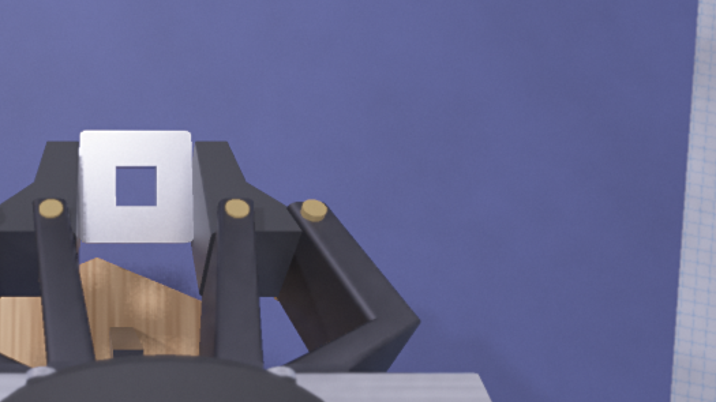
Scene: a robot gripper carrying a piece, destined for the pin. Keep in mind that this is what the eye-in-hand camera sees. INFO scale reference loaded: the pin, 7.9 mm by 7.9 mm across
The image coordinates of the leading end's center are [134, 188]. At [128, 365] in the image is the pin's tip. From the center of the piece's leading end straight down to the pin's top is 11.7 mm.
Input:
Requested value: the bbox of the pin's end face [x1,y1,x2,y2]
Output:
[112, 349, 144, 381]

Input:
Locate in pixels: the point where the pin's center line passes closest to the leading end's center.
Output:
[131, 374]

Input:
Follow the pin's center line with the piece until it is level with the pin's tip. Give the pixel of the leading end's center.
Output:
[132, 193]

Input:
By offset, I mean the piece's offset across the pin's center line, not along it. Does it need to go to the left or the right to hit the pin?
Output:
left

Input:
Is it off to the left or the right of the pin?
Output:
right

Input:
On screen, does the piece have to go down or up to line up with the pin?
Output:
Down

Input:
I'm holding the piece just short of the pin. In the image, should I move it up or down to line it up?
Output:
down
